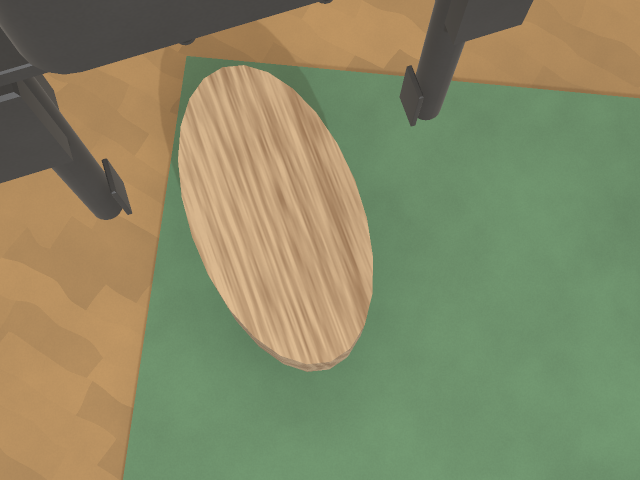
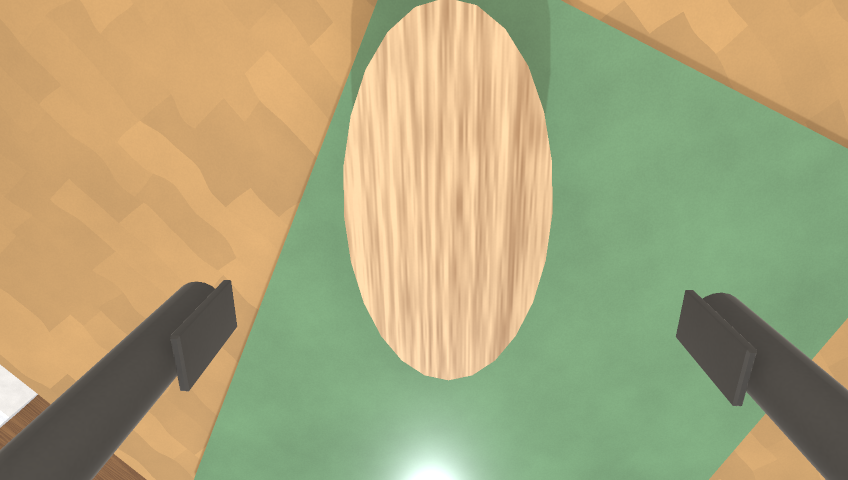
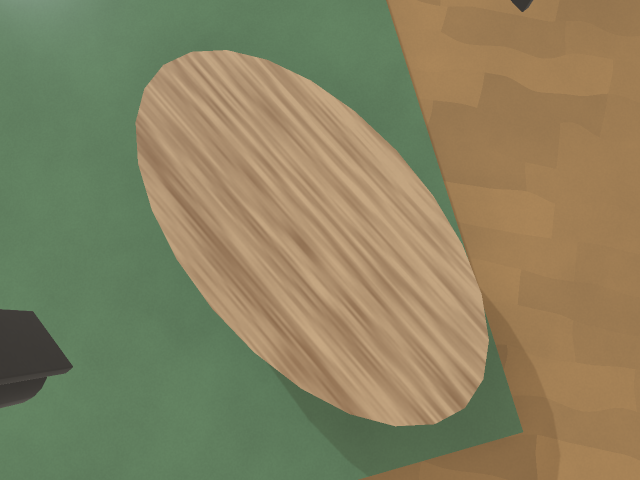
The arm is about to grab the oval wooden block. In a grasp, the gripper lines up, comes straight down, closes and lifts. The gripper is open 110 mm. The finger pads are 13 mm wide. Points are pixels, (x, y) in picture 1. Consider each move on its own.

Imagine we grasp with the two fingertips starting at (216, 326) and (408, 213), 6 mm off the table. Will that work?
Yes

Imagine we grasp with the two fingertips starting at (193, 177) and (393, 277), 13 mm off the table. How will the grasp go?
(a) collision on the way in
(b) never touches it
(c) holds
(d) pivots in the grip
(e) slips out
a

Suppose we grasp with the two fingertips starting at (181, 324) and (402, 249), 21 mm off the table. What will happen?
It's held firmly, and lifts cleanly.

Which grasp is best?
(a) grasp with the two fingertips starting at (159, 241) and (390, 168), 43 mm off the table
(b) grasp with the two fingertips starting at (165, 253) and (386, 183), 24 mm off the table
(b)

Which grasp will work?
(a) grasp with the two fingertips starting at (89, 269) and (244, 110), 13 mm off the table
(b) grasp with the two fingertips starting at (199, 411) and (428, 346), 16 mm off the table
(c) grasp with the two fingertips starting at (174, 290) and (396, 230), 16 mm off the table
(c)

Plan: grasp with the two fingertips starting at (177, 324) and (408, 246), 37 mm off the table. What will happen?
The fingers miss it, and close on air.
